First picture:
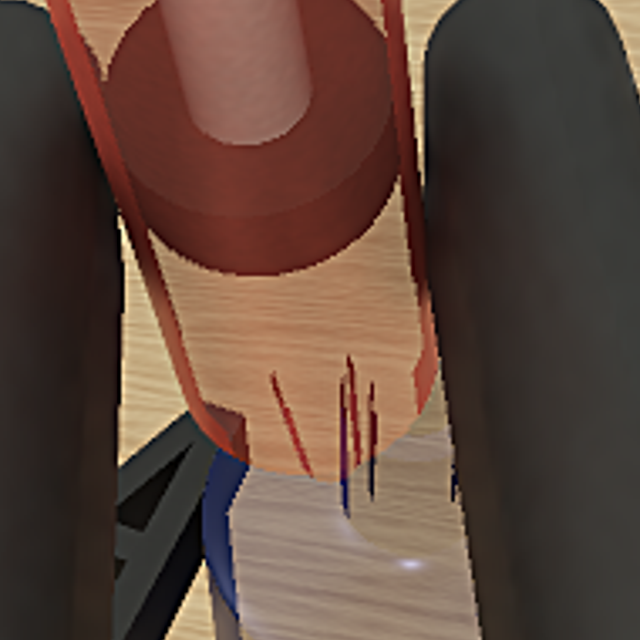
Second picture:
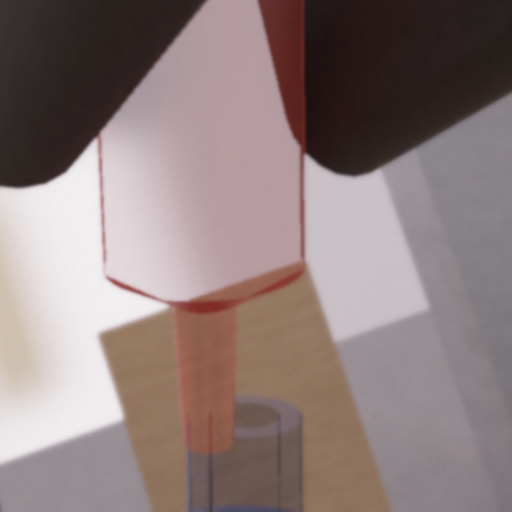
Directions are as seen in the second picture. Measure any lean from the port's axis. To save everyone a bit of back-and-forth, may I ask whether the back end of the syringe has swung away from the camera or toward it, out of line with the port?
Toward
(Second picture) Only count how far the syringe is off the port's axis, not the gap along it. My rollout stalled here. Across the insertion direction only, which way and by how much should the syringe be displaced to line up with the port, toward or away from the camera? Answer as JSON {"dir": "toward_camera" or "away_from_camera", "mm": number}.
{"dir": "away_from_camera", "mm": 7}
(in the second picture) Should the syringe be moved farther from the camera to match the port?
Yes
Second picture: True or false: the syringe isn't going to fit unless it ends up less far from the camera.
False
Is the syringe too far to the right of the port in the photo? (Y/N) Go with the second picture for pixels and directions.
N
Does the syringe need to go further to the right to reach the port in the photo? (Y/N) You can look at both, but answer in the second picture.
Y
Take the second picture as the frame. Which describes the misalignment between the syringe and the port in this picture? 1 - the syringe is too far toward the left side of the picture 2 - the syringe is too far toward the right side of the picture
1
